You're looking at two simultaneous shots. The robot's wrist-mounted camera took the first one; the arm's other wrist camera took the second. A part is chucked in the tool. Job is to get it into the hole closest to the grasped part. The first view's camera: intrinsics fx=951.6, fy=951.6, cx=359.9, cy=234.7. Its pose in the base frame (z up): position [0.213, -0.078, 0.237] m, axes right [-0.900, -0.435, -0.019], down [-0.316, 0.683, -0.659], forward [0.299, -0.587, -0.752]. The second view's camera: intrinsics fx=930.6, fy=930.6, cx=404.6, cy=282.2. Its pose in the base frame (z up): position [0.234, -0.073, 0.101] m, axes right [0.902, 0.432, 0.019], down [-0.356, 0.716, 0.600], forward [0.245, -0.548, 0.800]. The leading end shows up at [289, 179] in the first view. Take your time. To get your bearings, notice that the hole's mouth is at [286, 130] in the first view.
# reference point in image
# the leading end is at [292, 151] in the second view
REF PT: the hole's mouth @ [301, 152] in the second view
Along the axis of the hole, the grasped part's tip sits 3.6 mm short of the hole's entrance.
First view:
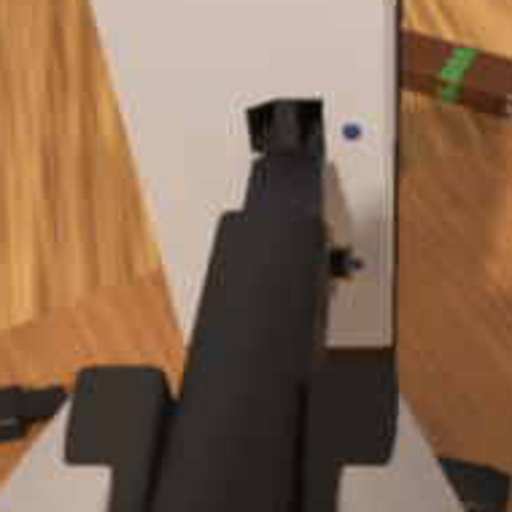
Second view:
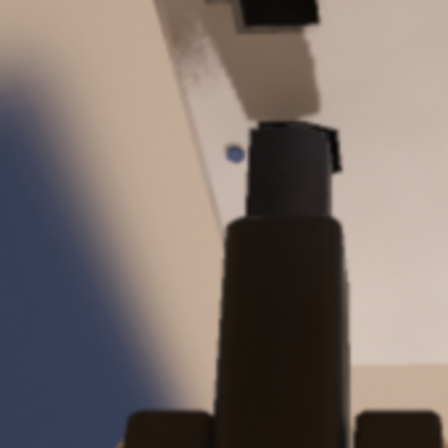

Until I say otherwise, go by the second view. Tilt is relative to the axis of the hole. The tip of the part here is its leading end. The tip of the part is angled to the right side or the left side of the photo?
It is angled to the left side.
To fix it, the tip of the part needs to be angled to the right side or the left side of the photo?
It needs to be angled to the right side.
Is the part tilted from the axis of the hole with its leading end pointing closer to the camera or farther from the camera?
closer
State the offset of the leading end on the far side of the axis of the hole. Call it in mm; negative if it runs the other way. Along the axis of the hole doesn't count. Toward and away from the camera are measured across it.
-4
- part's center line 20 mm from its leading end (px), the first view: [266, 321]
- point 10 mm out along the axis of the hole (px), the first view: [279, 200]
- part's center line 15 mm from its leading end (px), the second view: [289, 282]
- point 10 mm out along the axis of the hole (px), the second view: [295, 225]
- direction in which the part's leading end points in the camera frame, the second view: [-0.05, -0.86, 0.51]
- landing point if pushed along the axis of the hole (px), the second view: [294, 126]
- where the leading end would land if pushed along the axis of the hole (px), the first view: [291, 156]
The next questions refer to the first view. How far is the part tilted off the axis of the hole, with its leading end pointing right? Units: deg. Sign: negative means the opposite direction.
3
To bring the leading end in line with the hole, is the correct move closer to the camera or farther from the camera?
closer
